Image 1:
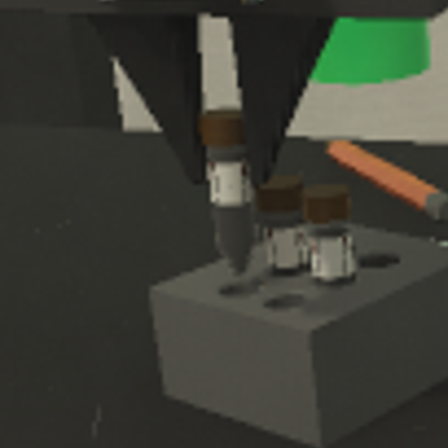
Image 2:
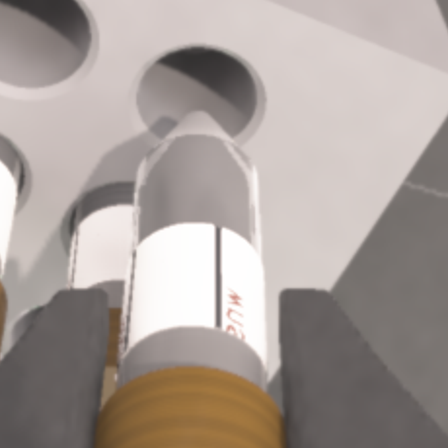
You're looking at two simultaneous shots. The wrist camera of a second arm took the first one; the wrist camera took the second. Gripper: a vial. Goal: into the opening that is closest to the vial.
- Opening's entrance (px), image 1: [241, 288]
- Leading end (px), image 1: [240, 276]
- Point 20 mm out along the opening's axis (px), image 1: [232, 213]
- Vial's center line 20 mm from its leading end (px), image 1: [232, 201]
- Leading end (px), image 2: [198, 122]
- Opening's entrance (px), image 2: [197, 103]
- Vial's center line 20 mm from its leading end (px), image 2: [194, 272]
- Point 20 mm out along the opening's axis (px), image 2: [202, 244]
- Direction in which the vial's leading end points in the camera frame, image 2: [0.00, -0.49, 0.87]
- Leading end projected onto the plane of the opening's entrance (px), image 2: [197, 103]
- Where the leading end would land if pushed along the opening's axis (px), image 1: [241, 288]
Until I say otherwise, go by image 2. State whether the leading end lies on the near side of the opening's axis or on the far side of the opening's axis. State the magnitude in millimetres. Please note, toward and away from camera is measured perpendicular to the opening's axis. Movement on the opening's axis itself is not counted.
0.0 mm
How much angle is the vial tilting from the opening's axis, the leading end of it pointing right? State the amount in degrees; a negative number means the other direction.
+2
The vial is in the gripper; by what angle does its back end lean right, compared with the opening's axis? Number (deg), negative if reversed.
-2
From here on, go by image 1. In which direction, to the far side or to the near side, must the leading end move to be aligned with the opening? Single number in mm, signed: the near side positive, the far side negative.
0.0
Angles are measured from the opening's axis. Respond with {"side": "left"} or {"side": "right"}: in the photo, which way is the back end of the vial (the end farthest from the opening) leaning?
{"side": "right"}
